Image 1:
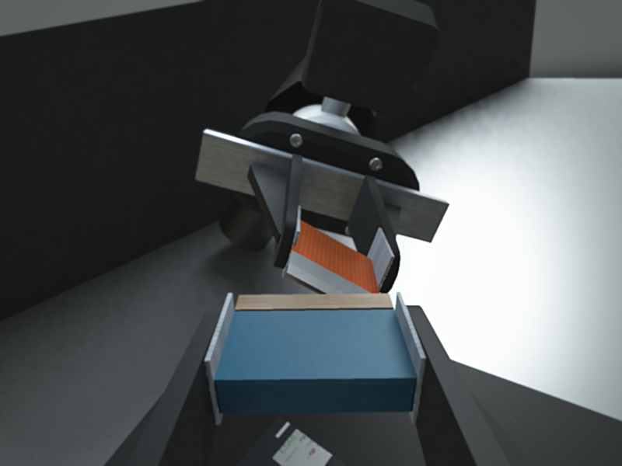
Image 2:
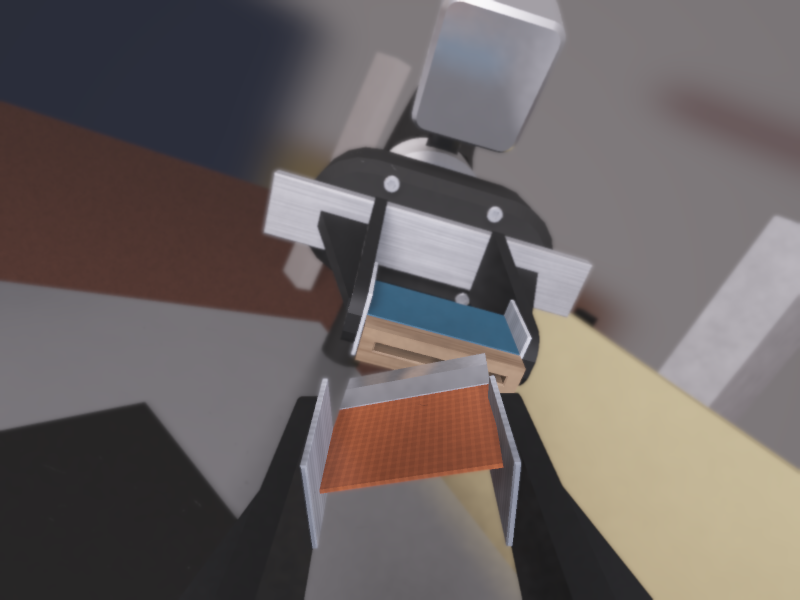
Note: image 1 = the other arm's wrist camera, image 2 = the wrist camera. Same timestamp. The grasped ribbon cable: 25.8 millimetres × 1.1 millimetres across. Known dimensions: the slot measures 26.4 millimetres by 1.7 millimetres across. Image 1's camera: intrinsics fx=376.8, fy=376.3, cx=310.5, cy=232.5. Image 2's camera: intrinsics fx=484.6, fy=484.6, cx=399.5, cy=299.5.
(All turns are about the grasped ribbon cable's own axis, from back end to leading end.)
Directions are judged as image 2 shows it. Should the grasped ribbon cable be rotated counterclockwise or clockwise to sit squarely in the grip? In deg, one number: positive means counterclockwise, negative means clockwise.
-13

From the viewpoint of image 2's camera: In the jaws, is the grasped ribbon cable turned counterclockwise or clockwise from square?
counterclockwise

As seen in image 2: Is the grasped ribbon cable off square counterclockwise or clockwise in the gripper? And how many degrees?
counterclockwise, 13°

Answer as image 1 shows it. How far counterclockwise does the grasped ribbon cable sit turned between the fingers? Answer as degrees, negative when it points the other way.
-13
